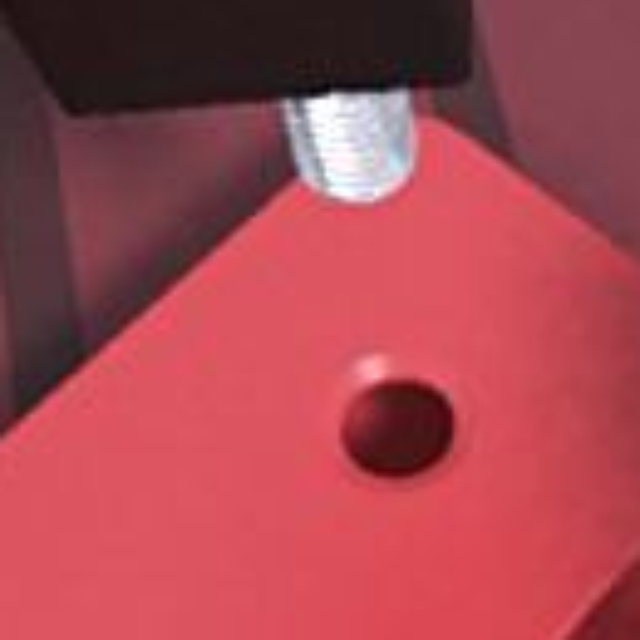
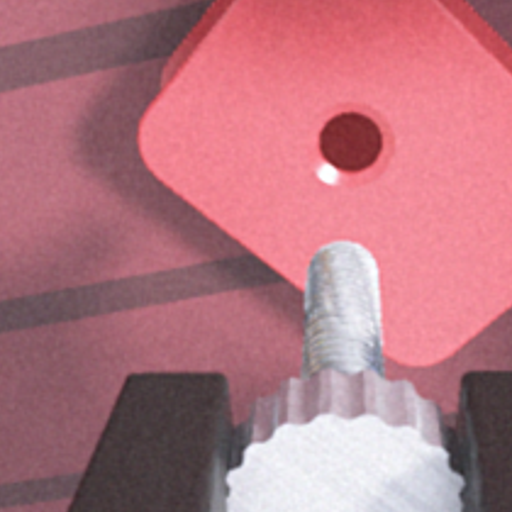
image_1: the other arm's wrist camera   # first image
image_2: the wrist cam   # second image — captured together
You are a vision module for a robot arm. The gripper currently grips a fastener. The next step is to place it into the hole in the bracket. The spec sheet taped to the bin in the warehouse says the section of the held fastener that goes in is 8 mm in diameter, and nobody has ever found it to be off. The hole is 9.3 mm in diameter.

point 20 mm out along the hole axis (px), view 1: (375,291)
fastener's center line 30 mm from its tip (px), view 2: (343,448)
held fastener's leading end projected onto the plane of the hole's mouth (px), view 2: (341,146)
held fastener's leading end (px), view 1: (355,155)
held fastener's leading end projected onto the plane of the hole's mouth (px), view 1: (396,406)
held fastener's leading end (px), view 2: (341,271)
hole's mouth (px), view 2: (350,145)
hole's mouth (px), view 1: (397,421)
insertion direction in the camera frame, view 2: [0.01, -0.60, 0.80]
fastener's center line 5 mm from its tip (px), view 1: (348,109)
